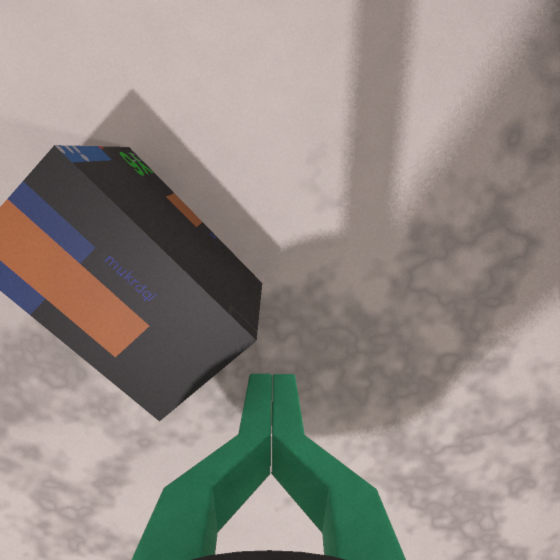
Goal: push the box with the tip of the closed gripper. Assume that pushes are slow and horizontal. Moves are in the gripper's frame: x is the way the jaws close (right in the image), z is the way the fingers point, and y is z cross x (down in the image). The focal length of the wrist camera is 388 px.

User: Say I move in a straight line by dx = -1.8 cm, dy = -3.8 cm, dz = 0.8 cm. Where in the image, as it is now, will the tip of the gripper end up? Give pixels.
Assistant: (221, 299)

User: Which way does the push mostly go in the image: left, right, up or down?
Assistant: up

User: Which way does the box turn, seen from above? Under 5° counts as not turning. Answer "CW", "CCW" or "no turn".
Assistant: CCW
